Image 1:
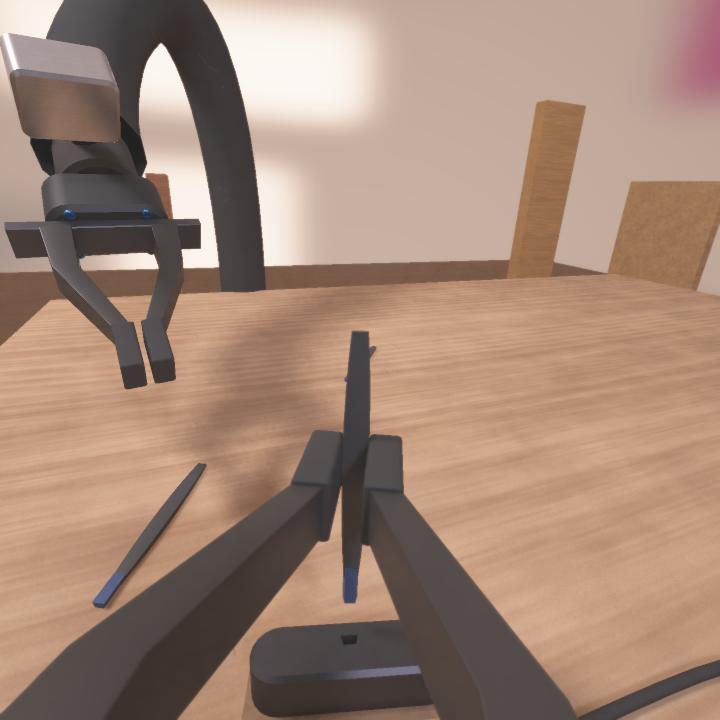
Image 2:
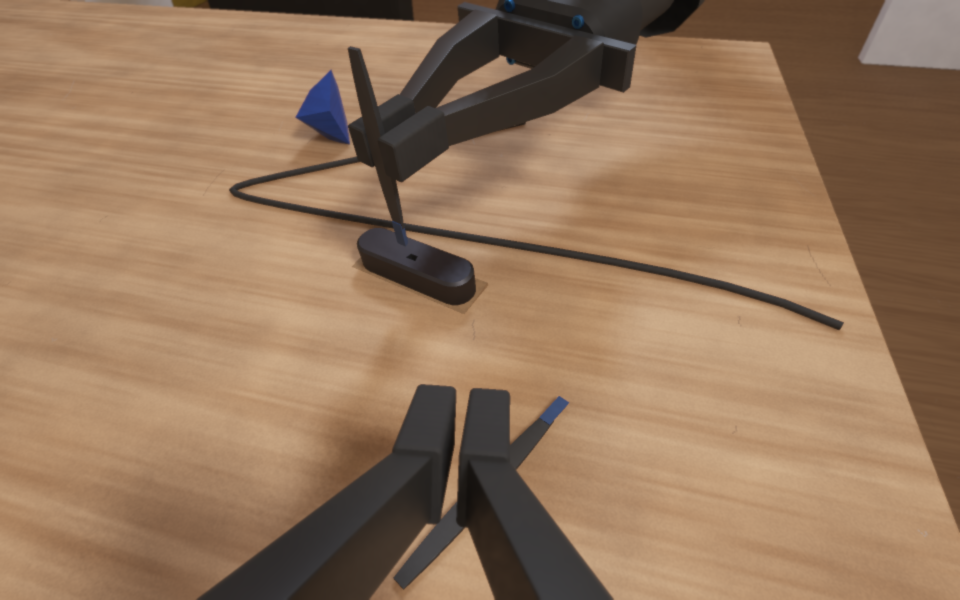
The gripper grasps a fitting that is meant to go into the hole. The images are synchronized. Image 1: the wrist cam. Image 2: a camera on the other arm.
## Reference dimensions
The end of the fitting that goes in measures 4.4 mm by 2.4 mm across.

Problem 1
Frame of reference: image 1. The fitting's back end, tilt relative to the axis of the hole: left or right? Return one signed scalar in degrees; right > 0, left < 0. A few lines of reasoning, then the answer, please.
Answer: Tip at [349, 600]
50 mm back along its center line: [356, 442]
If it were straight, that would be at [354, 442]
The difference has a component of 2.0 px right
At about 3.9 px/mm, that's 2.0 / 3.9 = 0.5 mm
Its back end leans asin(0.5 / 50) = 1° that way, so its tip points left
Answer: 1
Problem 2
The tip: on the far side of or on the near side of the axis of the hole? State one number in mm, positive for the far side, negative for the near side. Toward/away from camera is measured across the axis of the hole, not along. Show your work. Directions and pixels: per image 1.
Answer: Image 1: tip at [349, 600], hole at [349, 639]
Image 2: tip at [403, 243], hole at [412, 257]
Let g be the gap along the axis, d the offset away from image 1's camera, and s the offset to the right in image 1
s ≈ -0.2 mm
In image 1 it looks 9.6 mm out along the axis: 0.65 g + 0.76 d = 9.6
In image 2 it looks 6.3 mm out along the axis: 0.72 g - 0.45 d + 0.53 s = 6.3
Solving: g = 10.9 mm, d = 3.3 mm
Answer: 3.3
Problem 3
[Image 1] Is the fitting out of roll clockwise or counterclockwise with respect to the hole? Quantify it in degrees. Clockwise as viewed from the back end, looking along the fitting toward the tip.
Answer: clockwise, 3 degrees
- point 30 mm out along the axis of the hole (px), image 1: [351, 552]
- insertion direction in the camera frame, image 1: [-0.03, 0.96, 0.27]
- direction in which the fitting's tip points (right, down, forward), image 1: [-0.04, 0.96, 0.27]
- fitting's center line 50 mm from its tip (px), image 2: [376, 135]
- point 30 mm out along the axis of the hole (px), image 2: [399, 202]
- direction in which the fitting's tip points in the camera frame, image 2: [0.09, 0.65, 0.76]
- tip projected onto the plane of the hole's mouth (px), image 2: [408, 261]
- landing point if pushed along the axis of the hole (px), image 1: [349, 629]
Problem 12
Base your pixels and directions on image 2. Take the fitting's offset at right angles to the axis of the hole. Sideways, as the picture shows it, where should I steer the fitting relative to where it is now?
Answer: Further right
